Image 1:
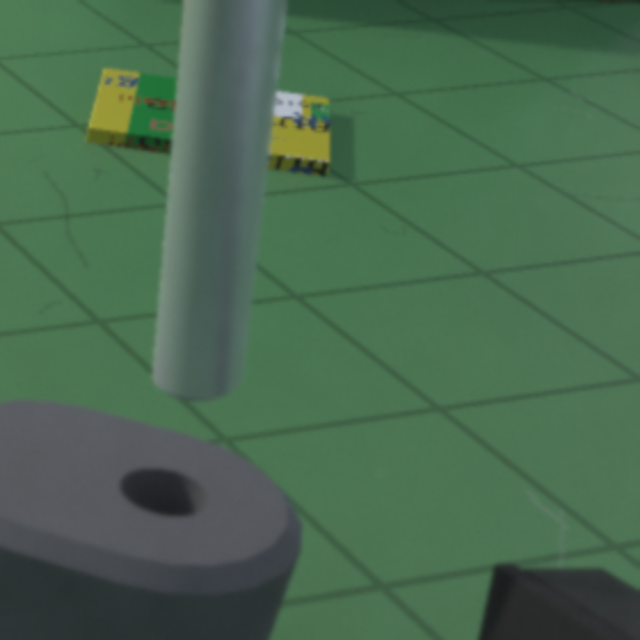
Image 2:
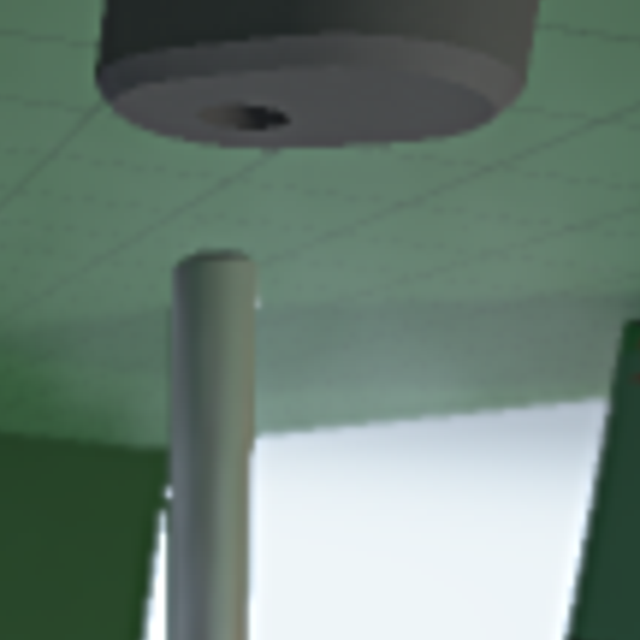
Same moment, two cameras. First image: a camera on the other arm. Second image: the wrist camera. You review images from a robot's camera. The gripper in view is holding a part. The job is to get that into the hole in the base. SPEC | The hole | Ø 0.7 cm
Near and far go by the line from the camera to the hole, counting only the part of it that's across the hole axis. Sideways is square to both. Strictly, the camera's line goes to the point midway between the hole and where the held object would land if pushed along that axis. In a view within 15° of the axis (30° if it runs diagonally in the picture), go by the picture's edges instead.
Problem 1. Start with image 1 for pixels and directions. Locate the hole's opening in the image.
(164, 492)

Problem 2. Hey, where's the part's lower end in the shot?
(196, 385)

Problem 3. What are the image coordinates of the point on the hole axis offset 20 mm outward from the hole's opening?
(229, 264)

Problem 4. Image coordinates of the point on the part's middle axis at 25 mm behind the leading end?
(229, 58)

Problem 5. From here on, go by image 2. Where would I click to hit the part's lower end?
(213, 260)

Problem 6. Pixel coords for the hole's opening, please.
(242, 117)

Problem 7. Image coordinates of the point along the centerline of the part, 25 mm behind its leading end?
(208, 591)

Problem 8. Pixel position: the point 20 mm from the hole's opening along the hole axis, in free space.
(204, 391)

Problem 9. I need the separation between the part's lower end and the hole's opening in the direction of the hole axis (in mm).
10.4 mm

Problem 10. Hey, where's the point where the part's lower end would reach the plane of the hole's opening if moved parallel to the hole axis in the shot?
(234, 114)

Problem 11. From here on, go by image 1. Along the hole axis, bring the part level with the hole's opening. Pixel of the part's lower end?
(163, 498)

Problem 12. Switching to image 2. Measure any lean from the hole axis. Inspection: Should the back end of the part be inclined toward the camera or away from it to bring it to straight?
The back end should be inclined 5.3° away from the camera.

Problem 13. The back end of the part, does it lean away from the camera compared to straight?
No

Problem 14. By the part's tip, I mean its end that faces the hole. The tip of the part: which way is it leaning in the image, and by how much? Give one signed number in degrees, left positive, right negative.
7.0°

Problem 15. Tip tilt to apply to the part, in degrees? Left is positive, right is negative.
-7.0°

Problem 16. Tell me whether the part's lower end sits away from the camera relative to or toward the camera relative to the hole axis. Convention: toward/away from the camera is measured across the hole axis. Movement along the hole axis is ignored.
toward

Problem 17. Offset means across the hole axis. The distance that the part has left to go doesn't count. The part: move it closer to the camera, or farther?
Farther

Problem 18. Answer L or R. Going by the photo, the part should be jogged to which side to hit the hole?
R

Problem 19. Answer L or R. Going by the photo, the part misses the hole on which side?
L

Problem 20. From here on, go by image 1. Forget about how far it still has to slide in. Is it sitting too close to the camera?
Yes

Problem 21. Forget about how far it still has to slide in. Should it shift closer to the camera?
No

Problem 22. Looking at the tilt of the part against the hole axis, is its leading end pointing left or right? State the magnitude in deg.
right, 8.8 degrees

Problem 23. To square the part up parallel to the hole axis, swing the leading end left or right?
left
